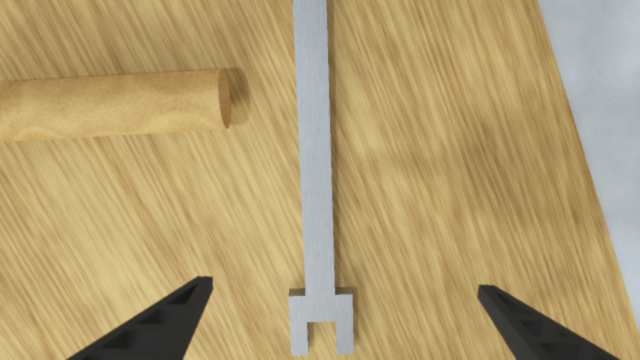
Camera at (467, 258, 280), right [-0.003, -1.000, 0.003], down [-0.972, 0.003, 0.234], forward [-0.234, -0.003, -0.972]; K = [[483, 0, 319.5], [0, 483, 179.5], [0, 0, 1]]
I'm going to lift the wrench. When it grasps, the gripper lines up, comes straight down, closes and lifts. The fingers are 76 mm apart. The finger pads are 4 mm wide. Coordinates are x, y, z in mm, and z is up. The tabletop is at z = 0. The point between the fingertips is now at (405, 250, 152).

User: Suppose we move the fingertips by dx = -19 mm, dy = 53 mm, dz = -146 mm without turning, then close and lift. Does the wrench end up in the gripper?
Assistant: No.

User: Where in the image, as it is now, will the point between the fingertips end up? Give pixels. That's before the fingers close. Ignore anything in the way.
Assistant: (242, 206)

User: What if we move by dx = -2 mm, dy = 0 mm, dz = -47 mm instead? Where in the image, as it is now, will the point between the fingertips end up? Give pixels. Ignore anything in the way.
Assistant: (339, 237)

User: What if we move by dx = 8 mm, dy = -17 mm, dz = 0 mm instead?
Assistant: (405, 261)
